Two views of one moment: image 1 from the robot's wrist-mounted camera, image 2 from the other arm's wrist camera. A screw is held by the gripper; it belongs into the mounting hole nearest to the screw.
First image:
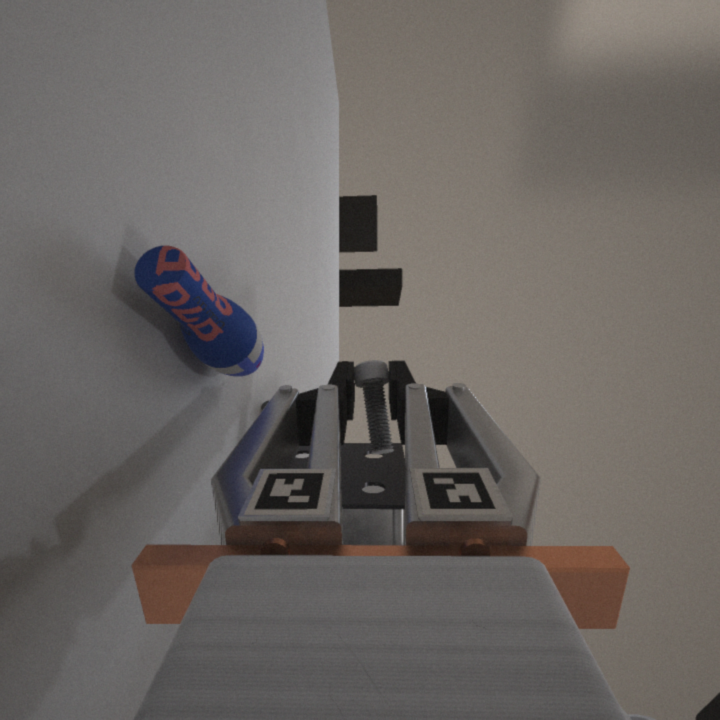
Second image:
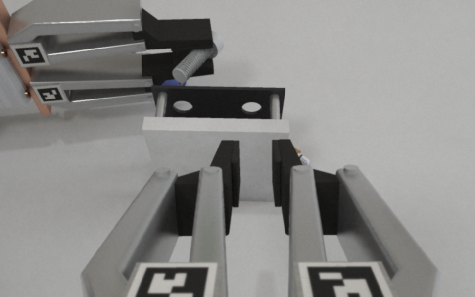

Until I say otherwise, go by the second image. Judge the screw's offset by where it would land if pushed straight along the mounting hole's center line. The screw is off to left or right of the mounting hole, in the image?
Left
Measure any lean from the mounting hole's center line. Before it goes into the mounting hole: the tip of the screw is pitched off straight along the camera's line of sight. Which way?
Toward the lens
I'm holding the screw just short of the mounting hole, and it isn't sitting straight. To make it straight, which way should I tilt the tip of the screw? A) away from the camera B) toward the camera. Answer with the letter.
A
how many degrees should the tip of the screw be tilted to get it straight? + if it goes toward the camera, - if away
-3.2°
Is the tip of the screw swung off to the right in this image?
No.
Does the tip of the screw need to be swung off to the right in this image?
Yes.
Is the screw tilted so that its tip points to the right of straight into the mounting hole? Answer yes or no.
no
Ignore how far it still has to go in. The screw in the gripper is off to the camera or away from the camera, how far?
To the camera, 3 mm.
